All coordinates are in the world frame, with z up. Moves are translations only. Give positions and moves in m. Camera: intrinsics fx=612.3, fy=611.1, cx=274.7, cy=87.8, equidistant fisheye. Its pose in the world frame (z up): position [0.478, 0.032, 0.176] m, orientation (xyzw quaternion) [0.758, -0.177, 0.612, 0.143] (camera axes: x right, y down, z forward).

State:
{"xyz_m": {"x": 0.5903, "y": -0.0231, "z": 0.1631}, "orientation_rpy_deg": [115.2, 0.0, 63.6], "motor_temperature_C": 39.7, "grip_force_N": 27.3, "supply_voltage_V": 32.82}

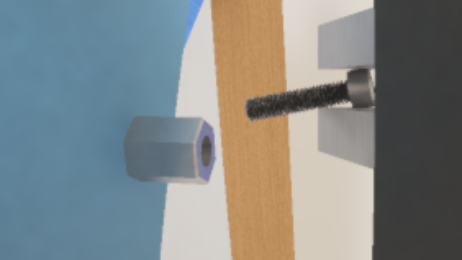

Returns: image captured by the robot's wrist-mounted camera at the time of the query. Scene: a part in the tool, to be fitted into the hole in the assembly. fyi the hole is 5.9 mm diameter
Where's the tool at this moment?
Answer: {"x": 0.5903, "y": -0.0231, "z": 0.1631}

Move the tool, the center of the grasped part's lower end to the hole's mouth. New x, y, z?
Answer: {"x": 0.5741, "y": -0.0229, "z": 0.1591}
